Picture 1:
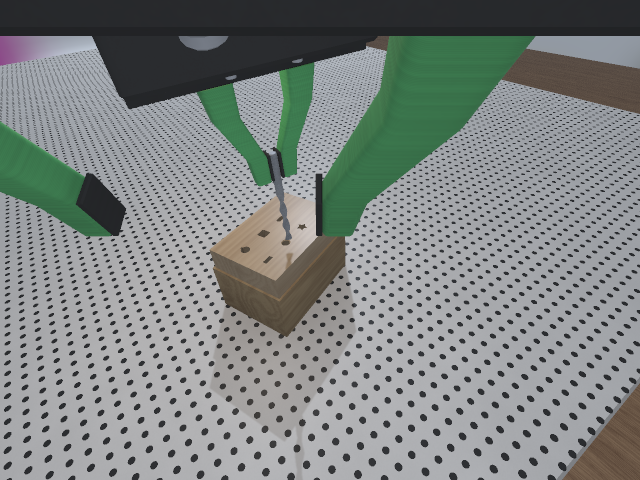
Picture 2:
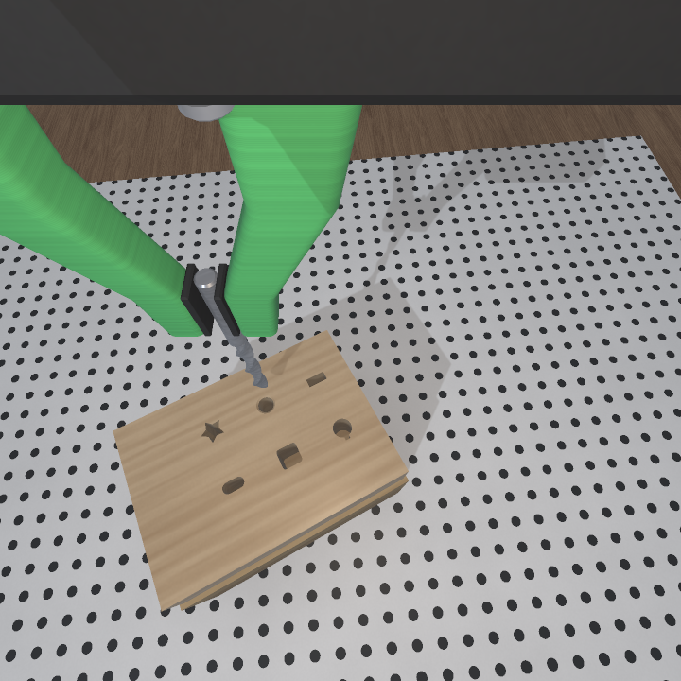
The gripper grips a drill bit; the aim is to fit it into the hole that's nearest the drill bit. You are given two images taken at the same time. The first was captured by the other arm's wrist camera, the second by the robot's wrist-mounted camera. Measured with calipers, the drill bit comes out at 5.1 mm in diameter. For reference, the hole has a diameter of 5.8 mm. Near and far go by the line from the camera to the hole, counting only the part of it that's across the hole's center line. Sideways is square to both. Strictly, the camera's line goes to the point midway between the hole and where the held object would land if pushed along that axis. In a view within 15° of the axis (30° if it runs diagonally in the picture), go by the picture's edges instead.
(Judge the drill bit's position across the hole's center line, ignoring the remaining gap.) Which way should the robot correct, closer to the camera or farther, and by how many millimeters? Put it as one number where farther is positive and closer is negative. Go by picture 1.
+5 mm
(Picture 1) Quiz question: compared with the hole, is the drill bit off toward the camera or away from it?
Toward it
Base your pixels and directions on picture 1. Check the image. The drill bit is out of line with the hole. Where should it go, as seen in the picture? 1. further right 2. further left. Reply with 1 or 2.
2
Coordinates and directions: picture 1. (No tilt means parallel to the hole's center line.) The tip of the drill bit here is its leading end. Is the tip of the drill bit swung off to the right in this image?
Yes.
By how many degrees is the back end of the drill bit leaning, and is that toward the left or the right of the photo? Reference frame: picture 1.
2°, toward the left.
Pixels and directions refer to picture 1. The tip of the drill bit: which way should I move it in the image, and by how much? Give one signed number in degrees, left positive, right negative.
2°
